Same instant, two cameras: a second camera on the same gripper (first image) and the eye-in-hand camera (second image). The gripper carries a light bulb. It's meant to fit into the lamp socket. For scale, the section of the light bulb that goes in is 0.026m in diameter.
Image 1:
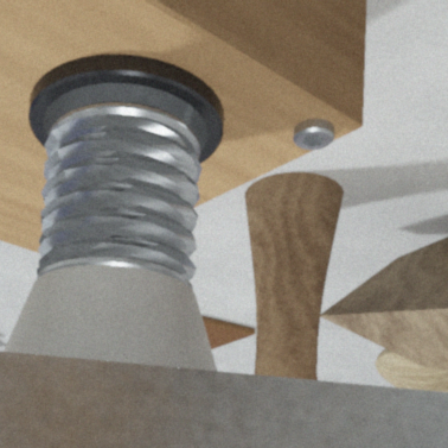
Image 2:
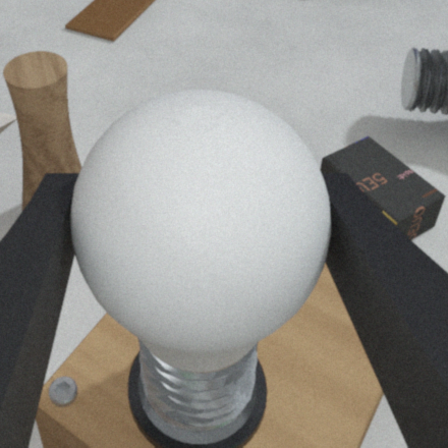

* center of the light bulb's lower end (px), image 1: (124,142)
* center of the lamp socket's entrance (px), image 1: (125,133)
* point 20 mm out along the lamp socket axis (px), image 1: (116,249)
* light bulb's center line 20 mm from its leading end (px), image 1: (117,259)
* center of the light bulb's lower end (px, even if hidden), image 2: (197,378)
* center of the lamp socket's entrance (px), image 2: (197,383)
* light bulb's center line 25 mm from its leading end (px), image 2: (198,314)
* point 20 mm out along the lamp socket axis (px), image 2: (198,333)
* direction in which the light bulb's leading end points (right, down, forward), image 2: [0.03, 0.79, 0.61]
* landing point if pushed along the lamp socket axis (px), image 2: (197,381)
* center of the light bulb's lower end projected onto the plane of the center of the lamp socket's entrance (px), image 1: (125,134)

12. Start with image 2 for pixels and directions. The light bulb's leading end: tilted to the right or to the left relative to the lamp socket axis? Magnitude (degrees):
1° right

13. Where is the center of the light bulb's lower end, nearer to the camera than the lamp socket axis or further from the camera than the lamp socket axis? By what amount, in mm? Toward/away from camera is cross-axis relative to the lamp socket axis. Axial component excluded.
0.3 mm further
